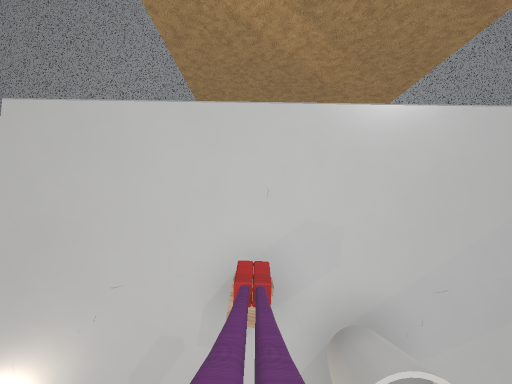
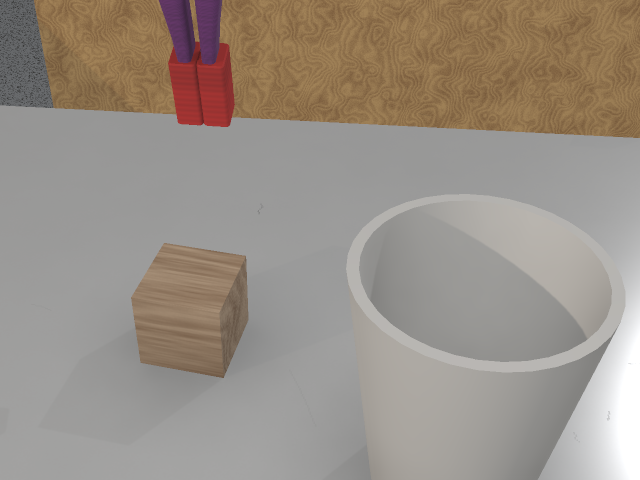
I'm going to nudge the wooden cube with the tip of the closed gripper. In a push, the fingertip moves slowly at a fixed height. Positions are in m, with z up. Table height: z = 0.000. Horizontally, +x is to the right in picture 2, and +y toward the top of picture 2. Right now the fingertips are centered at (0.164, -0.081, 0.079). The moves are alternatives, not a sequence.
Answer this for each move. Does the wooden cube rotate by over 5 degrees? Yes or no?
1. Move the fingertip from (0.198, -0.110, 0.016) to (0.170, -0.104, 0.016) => Yes
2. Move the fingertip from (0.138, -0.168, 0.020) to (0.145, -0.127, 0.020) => Yes
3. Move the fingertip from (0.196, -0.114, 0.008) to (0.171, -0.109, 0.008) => Yes
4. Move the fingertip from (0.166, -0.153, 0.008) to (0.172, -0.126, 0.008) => Yes
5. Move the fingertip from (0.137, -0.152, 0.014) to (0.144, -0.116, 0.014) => Yes
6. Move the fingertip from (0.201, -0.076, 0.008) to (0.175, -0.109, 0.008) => Yes
